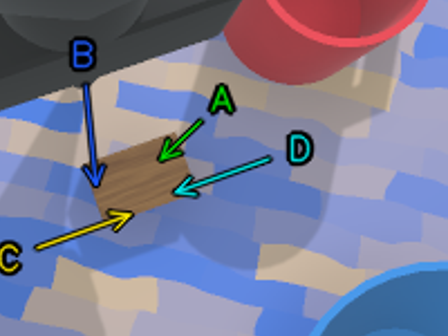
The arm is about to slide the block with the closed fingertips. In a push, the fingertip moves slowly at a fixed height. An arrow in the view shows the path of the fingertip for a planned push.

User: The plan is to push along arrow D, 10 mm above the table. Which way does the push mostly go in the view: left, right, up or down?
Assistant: left

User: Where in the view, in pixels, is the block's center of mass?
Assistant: [139, 179]

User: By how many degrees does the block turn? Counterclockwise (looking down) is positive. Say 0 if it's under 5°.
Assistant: -8
